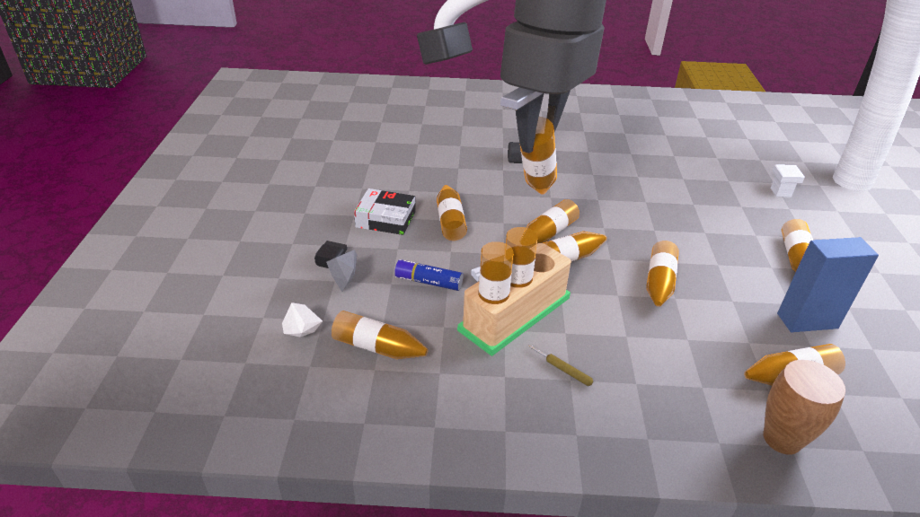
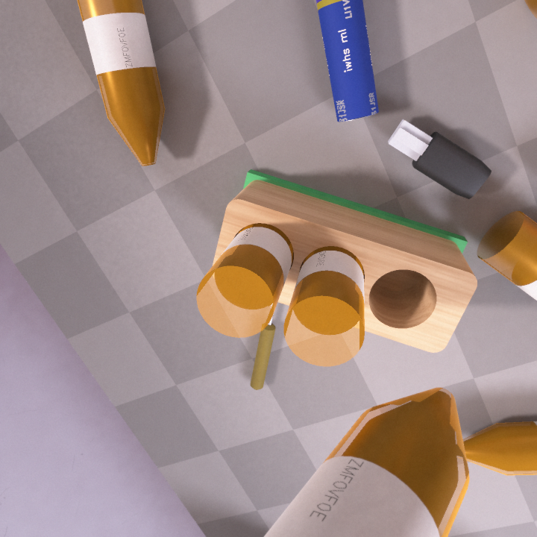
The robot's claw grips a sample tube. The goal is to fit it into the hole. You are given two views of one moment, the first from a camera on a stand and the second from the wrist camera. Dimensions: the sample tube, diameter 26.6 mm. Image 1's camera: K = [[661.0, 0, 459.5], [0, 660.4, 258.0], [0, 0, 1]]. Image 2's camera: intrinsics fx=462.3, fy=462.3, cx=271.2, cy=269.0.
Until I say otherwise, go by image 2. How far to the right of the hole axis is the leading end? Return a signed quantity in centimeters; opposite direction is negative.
0.56
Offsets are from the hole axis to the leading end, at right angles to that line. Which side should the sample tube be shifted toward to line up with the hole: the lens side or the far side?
the far side
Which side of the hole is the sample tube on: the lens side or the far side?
the lens side
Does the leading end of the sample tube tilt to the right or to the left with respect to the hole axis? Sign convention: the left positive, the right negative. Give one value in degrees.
-26
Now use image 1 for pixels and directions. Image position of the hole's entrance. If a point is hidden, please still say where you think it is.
[539, 262]
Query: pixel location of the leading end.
[542, 191]
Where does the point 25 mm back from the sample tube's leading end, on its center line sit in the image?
[540, 174]
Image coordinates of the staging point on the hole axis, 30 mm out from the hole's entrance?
[543, 236]
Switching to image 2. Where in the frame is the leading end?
[442, 398]
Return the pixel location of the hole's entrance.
[402, 299]
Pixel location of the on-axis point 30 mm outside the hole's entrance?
[409, 336]
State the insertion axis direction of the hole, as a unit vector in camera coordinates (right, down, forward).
[0.17, -0.38, 0.91]
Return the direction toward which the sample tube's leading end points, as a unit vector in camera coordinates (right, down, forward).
[0.60, -0.34, 0.73]
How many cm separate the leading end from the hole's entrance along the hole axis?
7.39 cm
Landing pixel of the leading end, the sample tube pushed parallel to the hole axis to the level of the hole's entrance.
[413, 284]
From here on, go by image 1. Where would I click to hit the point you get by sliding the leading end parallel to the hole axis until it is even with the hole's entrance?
[534, 258]
